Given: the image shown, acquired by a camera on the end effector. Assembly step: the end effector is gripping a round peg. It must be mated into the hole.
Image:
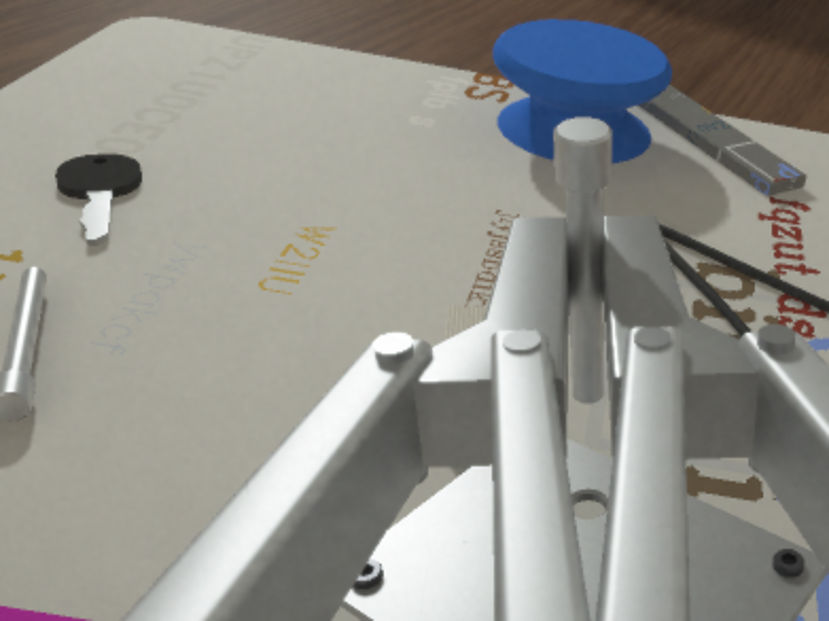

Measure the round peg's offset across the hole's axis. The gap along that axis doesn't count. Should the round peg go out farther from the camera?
No

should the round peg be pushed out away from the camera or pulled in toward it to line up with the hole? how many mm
pulled in toward the camera, 1.2 mm

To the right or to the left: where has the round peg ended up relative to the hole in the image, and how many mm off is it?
To the right, 0.6 mm

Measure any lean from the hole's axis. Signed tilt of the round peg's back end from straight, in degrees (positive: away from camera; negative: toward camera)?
-7°

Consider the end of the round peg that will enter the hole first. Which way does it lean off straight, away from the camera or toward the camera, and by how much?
Away from the camera, 7°
